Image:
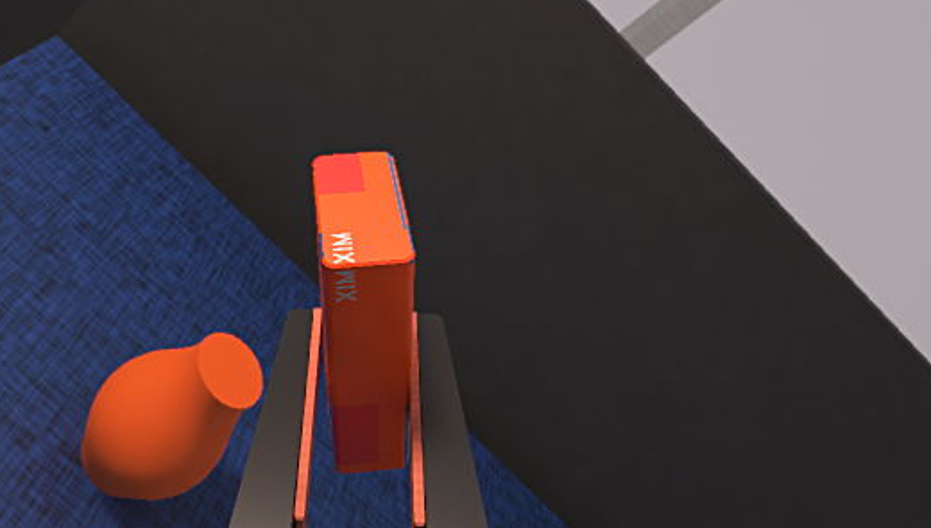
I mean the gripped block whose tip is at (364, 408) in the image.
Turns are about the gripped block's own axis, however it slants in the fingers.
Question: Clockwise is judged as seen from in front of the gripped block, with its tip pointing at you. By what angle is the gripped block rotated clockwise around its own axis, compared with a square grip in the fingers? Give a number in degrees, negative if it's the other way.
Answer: +7
